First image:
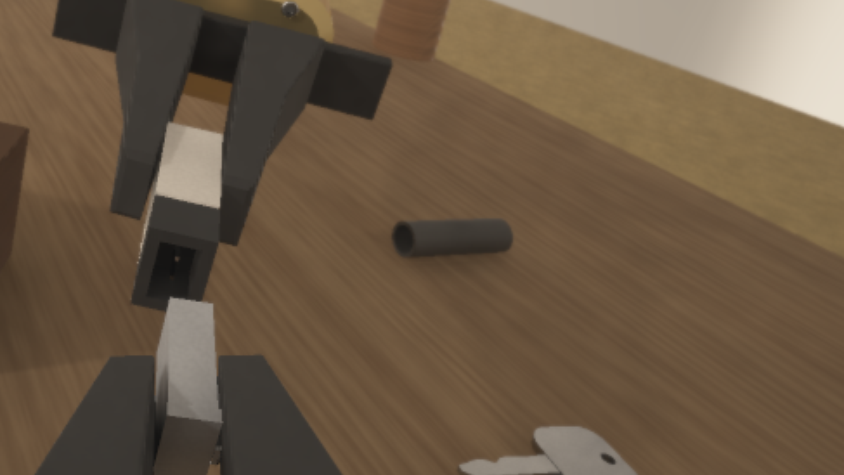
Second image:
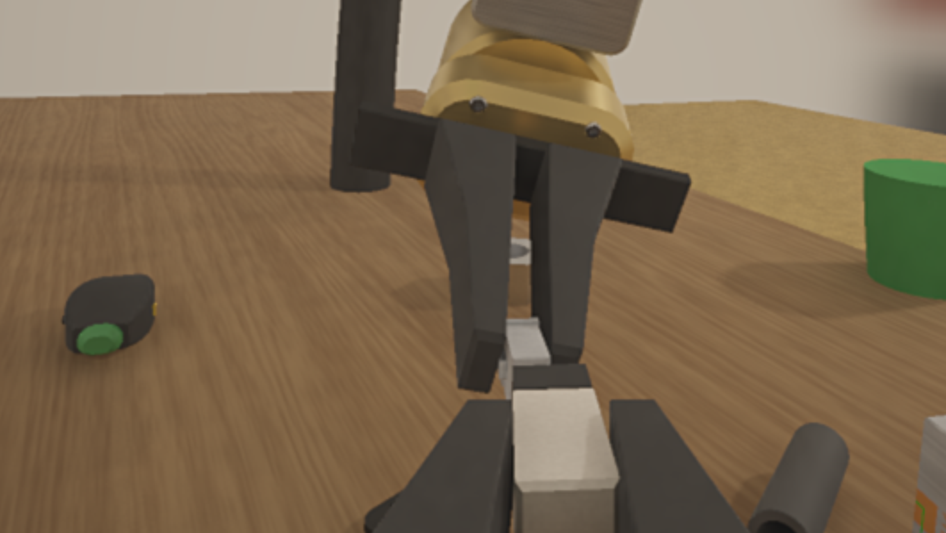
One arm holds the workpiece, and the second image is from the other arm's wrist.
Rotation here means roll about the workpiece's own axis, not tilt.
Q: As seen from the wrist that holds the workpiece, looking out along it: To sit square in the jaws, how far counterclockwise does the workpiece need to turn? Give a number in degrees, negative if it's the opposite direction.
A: 11.3
